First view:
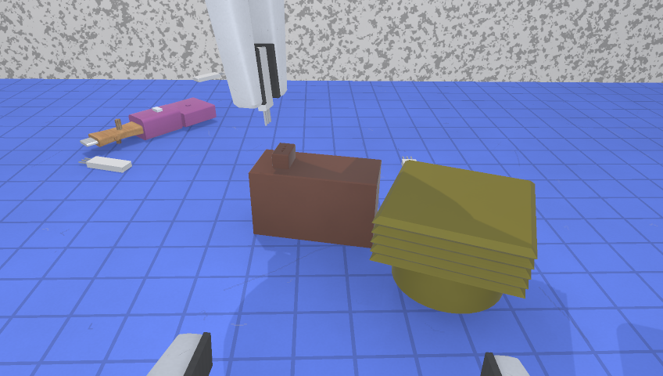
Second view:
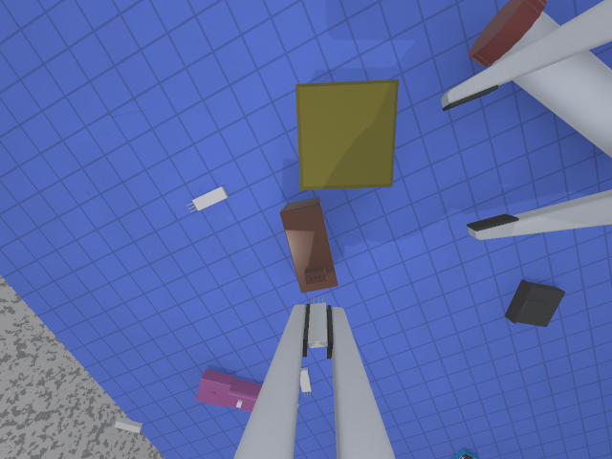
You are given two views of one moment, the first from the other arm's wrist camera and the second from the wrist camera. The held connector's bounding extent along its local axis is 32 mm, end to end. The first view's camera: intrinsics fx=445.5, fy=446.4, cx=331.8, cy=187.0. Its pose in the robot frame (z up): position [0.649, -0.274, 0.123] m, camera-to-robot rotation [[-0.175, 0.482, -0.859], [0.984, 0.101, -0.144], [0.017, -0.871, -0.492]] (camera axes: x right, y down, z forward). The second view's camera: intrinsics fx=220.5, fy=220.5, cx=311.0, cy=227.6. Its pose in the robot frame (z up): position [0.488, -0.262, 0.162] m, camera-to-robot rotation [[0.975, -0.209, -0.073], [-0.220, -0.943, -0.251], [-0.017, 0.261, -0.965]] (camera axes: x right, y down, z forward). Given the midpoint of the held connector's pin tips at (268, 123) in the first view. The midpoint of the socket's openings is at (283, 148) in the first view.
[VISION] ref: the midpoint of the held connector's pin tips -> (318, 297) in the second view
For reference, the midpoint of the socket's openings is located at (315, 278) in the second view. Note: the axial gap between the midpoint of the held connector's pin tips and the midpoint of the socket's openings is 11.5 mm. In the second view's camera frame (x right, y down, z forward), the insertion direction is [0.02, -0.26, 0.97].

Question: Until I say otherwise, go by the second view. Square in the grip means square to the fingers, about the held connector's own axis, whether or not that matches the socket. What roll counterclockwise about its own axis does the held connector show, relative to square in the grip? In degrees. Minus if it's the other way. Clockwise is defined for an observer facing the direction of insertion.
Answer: 13
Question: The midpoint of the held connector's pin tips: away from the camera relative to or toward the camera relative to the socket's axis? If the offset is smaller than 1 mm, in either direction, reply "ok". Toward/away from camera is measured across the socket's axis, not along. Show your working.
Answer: The second view: tip at (318, 297), socket at (315, 278)
The first view: tip at (268, 123), socket at (283, 148)
Let g be the gap along the axis, d the offset away from the second view's camera, and s the offset to the right in the second view
s ≈ 1.8 mm
In the second view it looks 10.7 mm out along the axis: 0.47 g + 0.88 d - 0.01 s = 10.7
In the first view it looks 11.0 mm out along the axis: 0.91 g + 0.2 d - 0.36 s = 11.0
Solving: g = 11.5 mm, d = 6.1 mm
Answer: away
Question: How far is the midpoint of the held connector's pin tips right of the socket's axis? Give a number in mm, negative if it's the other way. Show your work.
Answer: Tip at (318, 297), socket at (315, 278)
Gap along the axis ≈ 11.5 mm
Pushed straight in, it lands at (318, 286)
Its miss has a component of 2.9 px right
Scale that way ≈ 1.63 px/mm
Offset = 2.9 / 1.63 = 1.8 mm
Answer: 1.8
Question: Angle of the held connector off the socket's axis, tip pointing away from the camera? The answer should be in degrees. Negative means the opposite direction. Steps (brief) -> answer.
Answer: If it were straight, the held connector would be seen about 33° from end-on
It's seen about 39° from end-on
Its rear end leans 39 - 33 = 6° away from the camera, so its tip points toward the camera
Answer: -6
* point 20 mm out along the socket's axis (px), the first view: (282, 105)
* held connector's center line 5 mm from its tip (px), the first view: (266, 112)
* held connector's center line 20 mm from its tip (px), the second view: (318, 324)
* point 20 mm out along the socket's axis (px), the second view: (315, 296)
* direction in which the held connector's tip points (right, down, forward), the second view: [0.04, -0.36, 0.93]
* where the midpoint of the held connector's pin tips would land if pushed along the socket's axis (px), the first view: (269, 147)
